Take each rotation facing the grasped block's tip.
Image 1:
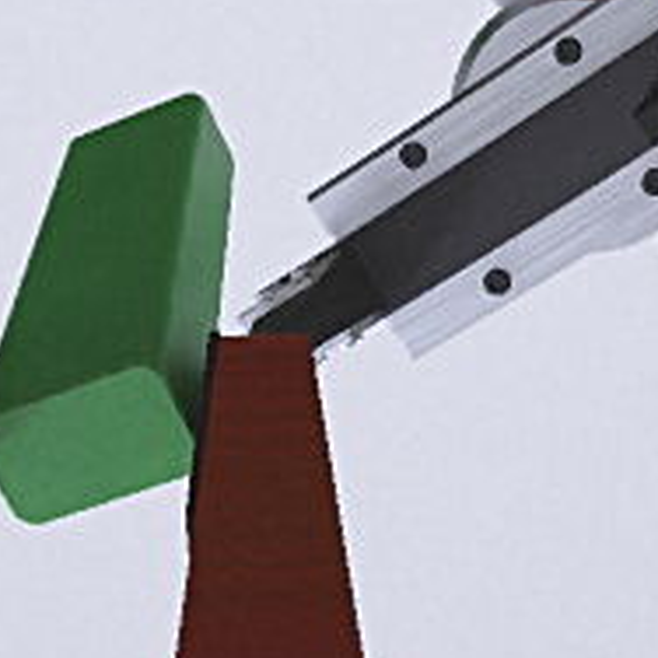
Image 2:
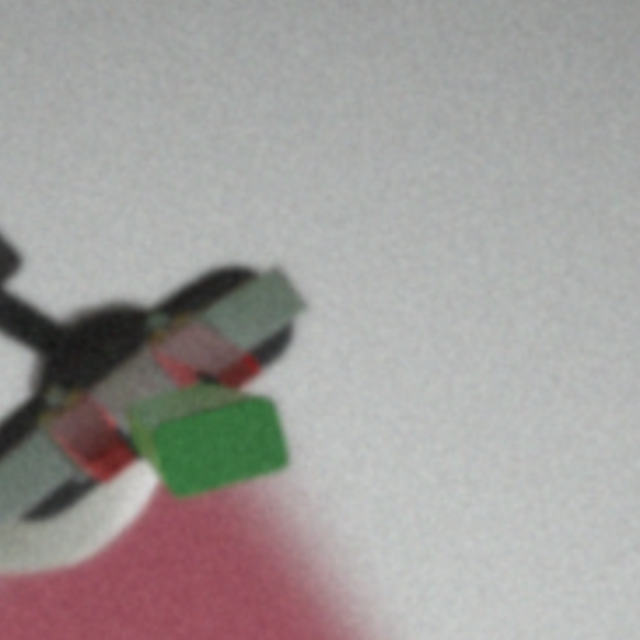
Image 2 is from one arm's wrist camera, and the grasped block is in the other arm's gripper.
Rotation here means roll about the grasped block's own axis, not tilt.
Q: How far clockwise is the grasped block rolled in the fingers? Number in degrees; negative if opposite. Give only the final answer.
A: +20
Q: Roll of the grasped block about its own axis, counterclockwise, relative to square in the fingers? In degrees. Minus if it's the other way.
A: -20
